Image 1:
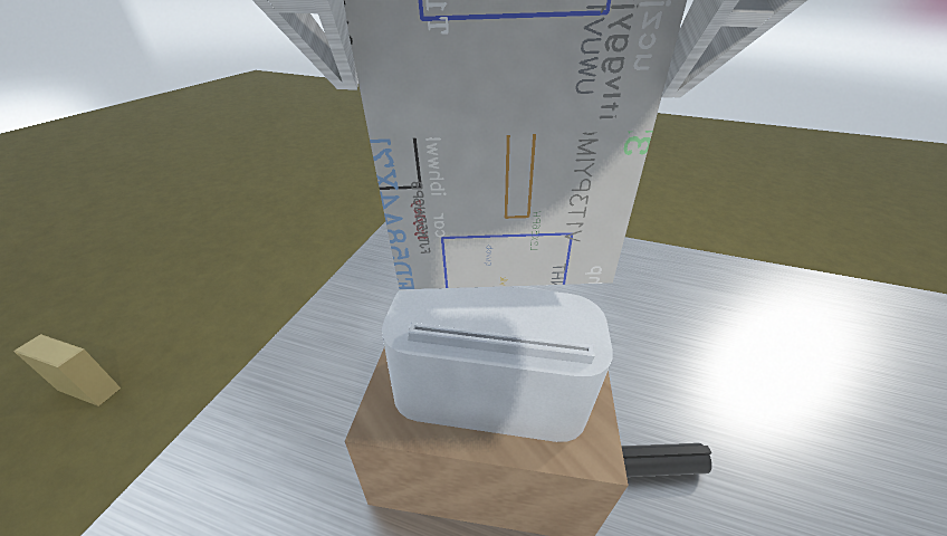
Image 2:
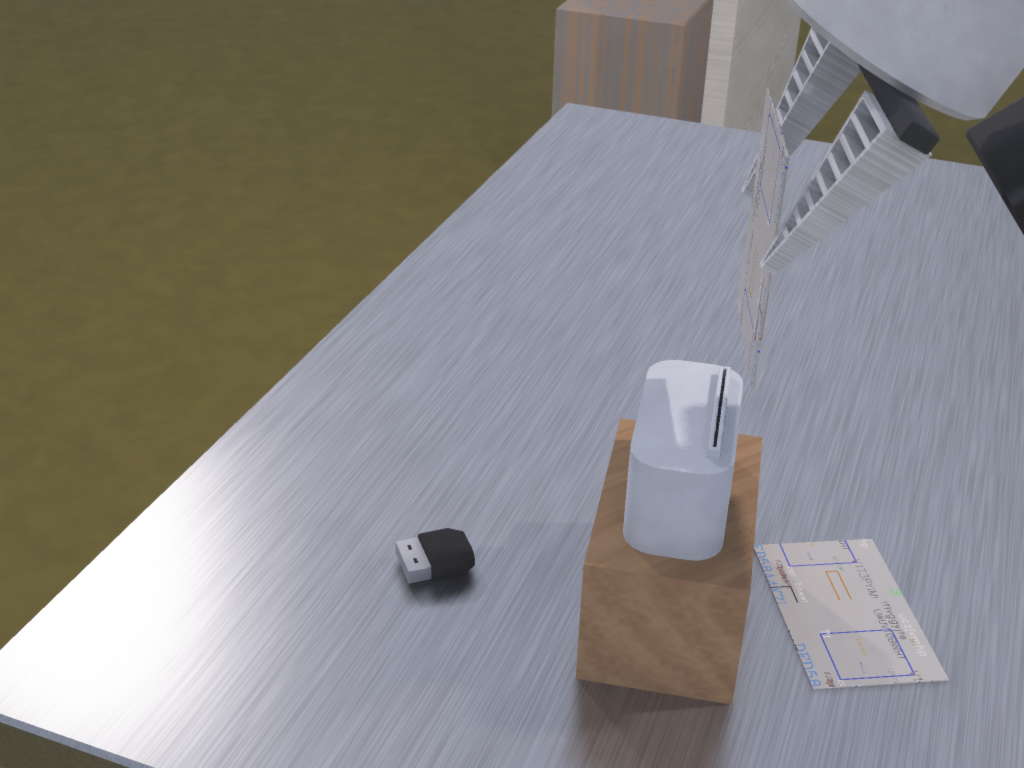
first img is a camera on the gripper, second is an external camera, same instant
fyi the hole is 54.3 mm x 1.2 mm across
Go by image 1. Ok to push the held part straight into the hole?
Not yet. Swing the held part's rear end 3 degrees to the right, pivoting on its tip. Twist it 9 degrees clockwise, as seen from its rear end. Move the held part 6 mm further from the camera. Then slide it straight in.
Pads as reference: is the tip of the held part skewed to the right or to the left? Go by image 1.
Right
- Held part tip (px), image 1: [505, 285]
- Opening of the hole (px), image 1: [499, 337]
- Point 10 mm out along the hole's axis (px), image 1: [501, 314]
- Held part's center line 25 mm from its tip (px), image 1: [508, 196]
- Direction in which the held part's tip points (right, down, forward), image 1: [0.03, 0.79, 0.61]
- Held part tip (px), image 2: [745, 345]
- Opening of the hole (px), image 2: [720, 405]
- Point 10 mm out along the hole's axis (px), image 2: [723, 382]
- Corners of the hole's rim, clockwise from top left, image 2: [723, 369], [726, 369], [716, 444], [713, 444]
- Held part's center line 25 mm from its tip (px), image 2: [753, 285]
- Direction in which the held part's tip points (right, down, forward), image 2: [-0.01, 0.82, 0.58]
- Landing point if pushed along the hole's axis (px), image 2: [736, 407]
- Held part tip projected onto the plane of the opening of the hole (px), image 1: [498, 353]
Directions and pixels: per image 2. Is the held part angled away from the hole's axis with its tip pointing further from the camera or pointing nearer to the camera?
Further
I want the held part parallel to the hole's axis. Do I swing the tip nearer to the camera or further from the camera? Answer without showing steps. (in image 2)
Nearer
